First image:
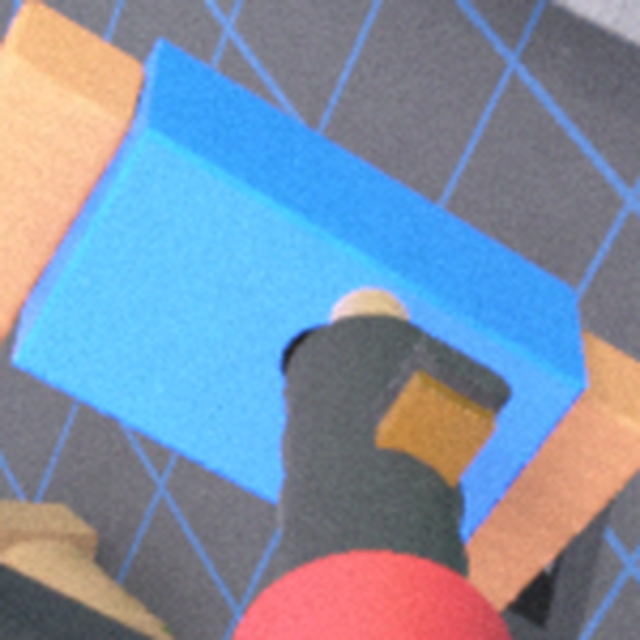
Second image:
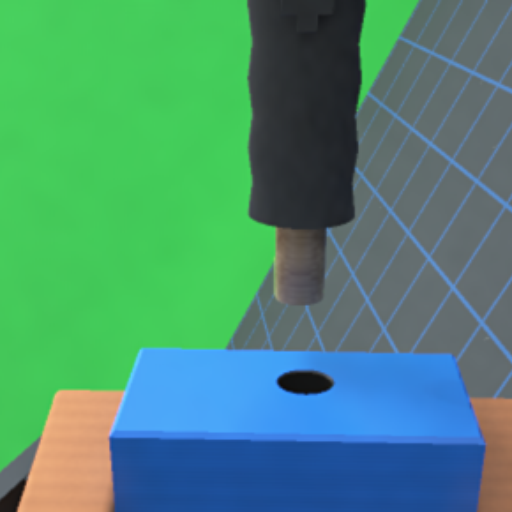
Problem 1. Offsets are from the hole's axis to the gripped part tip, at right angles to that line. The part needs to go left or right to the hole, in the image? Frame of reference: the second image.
Right
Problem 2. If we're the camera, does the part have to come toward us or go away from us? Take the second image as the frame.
toward us
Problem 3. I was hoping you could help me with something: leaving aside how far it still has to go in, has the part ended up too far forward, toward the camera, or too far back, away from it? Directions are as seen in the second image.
back
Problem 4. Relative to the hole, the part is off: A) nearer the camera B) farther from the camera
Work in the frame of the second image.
B
